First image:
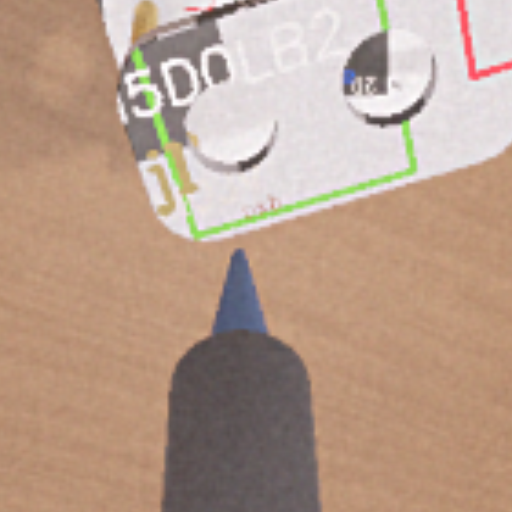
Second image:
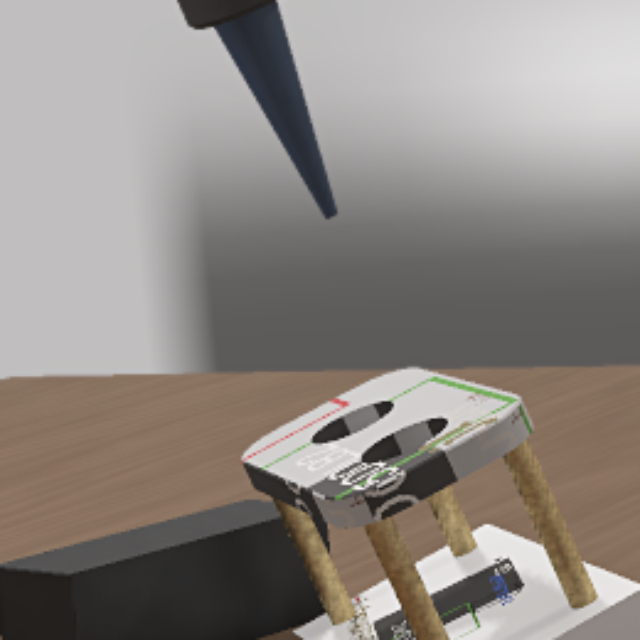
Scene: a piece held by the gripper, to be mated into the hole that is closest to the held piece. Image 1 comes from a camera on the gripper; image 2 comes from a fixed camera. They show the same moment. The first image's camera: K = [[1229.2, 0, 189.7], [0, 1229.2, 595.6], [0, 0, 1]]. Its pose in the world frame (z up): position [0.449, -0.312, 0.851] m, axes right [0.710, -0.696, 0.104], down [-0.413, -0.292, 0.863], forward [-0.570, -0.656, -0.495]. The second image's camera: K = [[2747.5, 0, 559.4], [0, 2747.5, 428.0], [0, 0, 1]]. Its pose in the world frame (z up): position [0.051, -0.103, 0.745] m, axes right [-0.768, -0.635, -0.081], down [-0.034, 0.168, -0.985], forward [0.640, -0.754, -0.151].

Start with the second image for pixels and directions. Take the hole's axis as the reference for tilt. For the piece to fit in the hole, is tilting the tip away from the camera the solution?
No
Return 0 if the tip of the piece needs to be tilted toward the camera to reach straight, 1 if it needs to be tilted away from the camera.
0
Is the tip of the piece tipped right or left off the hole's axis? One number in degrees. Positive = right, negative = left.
-1
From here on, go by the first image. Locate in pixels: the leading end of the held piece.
(238, 255)
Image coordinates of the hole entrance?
(230, 129)
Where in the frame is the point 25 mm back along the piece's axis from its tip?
(239, 341)
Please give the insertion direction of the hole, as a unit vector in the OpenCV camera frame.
[0.00, -0.66, 0.75]
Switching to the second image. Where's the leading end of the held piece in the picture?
(331, 216)
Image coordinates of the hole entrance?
(404, 440)
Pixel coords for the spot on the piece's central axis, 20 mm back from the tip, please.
(283, 104)
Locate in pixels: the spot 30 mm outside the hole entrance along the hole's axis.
(330, 280)
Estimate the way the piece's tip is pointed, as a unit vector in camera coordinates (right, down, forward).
[0.36, 0.88, 0.29]
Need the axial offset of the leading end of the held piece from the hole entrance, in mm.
40
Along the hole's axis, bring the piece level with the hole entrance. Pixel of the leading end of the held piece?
(429, 428)
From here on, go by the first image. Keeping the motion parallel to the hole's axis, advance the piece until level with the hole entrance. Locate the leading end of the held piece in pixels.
(231, 155)
